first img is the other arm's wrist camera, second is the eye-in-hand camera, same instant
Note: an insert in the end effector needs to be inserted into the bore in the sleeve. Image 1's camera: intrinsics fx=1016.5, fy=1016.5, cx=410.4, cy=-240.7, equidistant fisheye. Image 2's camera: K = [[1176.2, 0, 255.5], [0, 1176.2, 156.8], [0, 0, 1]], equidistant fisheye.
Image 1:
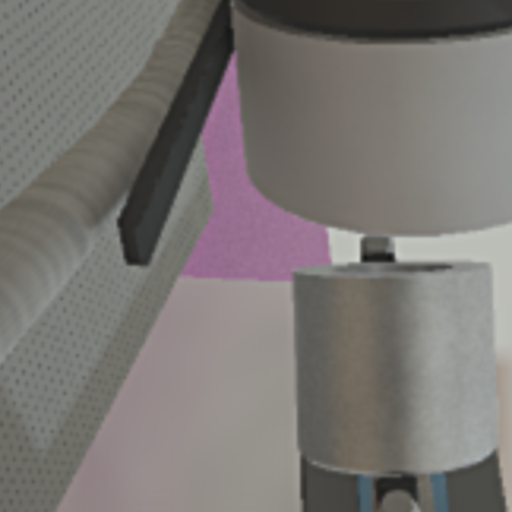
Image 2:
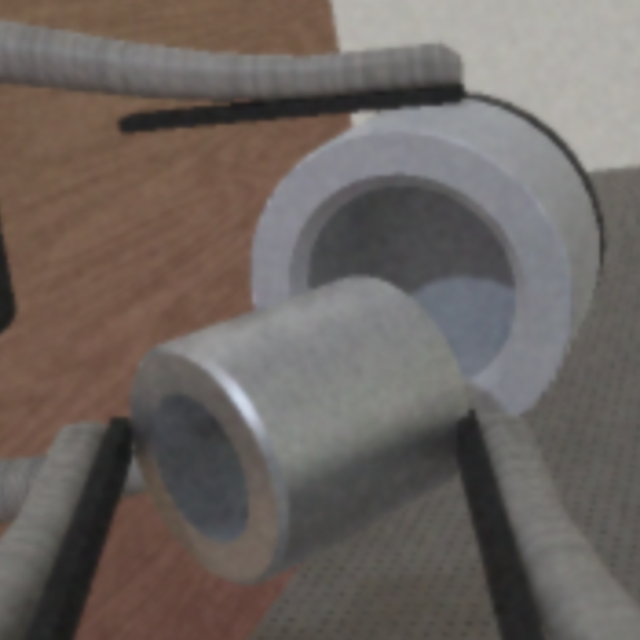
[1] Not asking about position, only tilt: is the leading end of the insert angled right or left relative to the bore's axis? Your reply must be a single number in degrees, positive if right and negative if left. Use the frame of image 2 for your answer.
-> 26.5
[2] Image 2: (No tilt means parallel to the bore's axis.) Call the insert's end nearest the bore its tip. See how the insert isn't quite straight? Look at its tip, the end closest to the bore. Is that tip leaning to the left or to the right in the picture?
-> Right
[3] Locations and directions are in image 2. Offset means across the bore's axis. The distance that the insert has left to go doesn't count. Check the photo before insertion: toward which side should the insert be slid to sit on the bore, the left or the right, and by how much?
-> The left, 3 mm
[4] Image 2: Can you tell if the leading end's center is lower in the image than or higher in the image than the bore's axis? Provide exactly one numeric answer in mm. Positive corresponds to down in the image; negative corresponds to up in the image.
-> 3
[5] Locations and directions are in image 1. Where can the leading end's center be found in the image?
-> (392,268)
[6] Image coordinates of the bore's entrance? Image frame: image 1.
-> (421,154)
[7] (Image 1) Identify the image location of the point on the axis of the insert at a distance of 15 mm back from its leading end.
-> (396,394)
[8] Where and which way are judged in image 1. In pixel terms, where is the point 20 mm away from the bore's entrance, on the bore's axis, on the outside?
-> (427,309)
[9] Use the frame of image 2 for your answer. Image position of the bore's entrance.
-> (404,296)
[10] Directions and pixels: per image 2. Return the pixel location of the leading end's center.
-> (381,387)
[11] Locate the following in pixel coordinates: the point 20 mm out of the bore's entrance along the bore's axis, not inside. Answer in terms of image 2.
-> (340,367)
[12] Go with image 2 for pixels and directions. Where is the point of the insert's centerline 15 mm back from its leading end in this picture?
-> (261,441)
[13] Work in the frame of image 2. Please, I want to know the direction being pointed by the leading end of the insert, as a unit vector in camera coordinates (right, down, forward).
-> [0.77, -0.20, 0.60]
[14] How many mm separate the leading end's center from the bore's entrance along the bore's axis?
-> 16 mm
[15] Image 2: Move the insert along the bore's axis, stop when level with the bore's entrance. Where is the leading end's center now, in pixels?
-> (428,330)
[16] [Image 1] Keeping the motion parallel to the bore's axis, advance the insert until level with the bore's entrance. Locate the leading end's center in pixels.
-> (386,145)
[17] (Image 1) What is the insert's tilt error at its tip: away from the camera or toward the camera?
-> The tip is off by 26.7° away from the camera.
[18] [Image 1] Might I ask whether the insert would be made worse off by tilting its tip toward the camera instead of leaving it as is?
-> No
